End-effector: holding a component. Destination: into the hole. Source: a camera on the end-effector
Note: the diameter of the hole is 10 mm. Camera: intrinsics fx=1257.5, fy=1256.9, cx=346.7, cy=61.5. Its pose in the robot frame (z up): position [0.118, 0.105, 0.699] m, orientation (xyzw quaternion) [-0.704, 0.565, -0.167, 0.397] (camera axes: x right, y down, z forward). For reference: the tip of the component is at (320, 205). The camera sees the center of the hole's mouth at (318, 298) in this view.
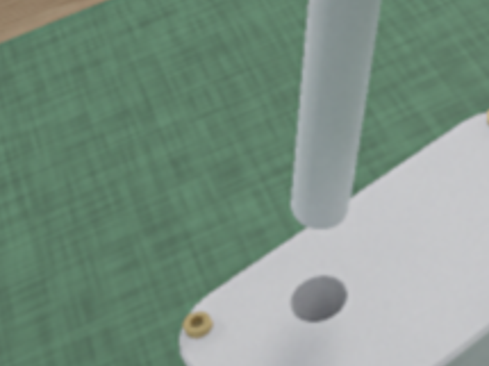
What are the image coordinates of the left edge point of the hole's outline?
(290, 308)
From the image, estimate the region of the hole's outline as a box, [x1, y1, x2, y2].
[290, 275, 347, 322]
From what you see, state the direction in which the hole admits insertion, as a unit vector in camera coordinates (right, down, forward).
[0.21, 0.75, 0.63]
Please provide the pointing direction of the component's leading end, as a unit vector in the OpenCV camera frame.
[-0.08, 0.62, 0.78]
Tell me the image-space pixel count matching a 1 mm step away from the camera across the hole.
4.5
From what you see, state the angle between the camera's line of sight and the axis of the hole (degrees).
41
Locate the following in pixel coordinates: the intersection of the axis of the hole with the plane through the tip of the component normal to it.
(296, 236)
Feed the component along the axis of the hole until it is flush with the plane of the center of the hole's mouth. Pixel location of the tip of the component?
(341, 267)
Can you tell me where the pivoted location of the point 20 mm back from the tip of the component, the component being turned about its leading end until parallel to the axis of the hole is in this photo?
(290, 117)
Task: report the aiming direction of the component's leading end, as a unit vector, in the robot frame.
[0.10, 0.34, -0.94]
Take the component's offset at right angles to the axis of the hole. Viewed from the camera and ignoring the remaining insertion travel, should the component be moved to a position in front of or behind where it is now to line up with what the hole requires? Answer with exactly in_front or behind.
in_front
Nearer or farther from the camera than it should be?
farther
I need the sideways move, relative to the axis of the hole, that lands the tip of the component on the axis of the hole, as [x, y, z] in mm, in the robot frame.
[-7.0, 1.8, 0.0]
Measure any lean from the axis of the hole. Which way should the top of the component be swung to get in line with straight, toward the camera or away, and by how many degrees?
Away from the camera, 16°
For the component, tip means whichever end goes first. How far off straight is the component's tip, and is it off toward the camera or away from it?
16°, away from the camera
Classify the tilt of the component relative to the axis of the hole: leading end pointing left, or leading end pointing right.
left
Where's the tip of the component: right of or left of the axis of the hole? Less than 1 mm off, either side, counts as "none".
right
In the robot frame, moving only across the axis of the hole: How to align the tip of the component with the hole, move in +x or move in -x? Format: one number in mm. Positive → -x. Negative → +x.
7.0
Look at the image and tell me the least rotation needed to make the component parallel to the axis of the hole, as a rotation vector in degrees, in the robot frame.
[-20, 6, 0]
